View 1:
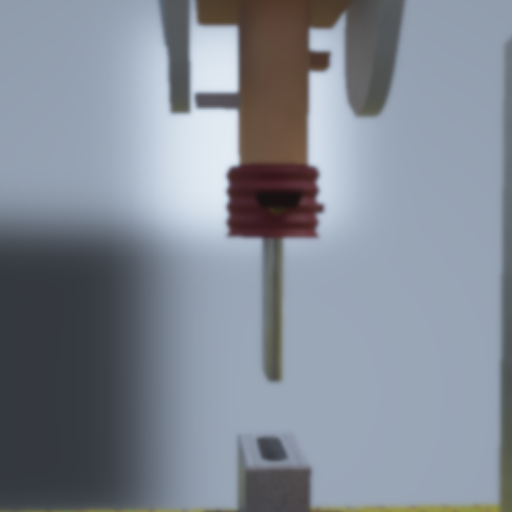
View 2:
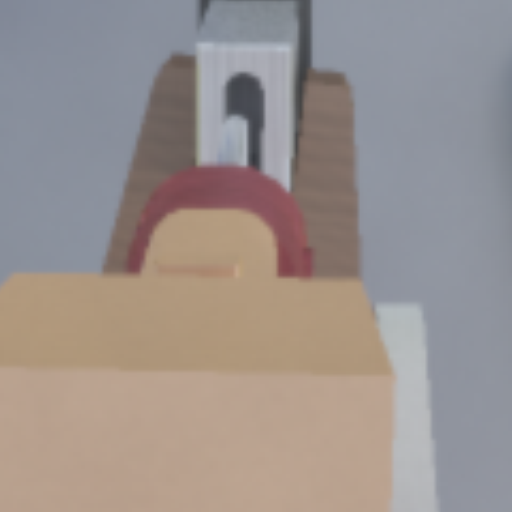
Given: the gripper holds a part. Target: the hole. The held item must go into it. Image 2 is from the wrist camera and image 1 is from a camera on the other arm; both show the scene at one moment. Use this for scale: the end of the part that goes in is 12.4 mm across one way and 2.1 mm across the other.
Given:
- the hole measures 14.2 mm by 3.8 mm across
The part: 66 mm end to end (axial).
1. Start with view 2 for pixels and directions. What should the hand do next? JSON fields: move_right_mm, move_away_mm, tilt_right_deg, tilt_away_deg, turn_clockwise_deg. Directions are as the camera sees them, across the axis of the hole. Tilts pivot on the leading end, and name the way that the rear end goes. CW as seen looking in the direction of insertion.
{"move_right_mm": 0.0, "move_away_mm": 0.0, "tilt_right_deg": 0, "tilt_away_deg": 0, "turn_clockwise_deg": 0}
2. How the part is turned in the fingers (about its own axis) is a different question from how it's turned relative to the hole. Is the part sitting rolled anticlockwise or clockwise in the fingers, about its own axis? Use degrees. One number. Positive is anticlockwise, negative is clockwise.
0
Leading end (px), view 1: (271, 375)
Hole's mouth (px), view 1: (271, 448)
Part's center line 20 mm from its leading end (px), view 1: (271, 235)
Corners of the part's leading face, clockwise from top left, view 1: (261, 368), (274, 368), (282, 382), (268, 382)
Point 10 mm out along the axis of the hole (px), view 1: (271, 381)
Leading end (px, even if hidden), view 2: (236, 181)
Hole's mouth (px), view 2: (243, 144)
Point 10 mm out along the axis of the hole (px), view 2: (237, 177)
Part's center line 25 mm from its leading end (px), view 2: (217, 287)
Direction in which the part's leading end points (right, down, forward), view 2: [0.02, -0.31, 0.95]
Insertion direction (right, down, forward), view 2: [0.02, -0.31, 0.95]
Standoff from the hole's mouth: 11.0 mm
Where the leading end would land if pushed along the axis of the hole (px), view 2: (243, 144)
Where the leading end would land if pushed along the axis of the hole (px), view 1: (271, 448)
